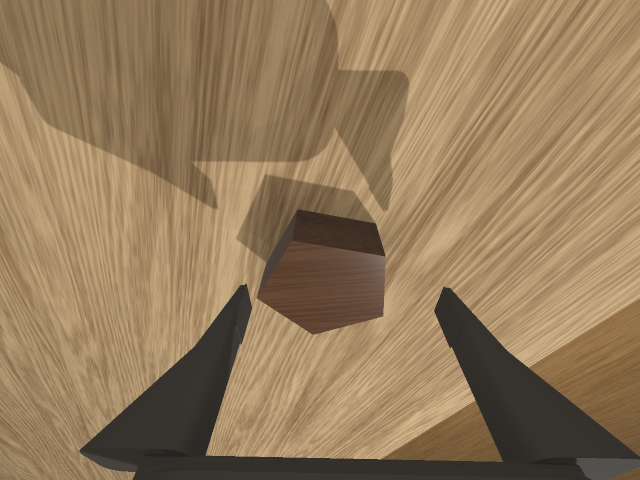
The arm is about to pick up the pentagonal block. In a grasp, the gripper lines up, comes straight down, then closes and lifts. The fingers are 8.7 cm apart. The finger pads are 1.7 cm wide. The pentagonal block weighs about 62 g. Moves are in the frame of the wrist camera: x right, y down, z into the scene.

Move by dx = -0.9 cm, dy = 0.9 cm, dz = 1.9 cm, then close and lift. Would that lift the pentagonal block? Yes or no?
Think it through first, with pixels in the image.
Open fingertips: (242, 306) and (405, 308)
Their height above the table: 3.5 cm
Way in: clear.
Between the pads: nothing. They close 0.5 cm short of it.
Answer: No

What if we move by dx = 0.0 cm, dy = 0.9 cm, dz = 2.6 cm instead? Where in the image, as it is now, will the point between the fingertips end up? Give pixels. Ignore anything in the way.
(339, 302)

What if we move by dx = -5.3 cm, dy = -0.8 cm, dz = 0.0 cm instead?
(229, 279)

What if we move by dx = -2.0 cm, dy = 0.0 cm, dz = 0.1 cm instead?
(300, 297)

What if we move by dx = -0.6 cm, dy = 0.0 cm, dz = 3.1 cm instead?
(328, 285)
